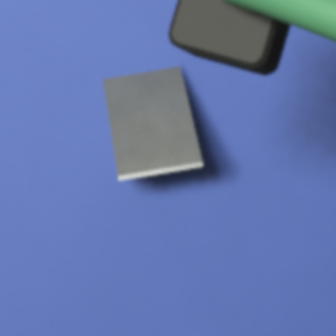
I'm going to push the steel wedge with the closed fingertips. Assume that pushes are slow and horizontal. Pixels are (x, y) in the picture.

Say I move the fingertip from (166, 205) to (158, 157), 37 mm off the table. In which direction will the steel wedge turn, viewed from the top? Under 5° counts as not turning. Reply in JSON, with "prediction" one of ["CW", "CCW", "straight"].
{"prediction": "straight"}
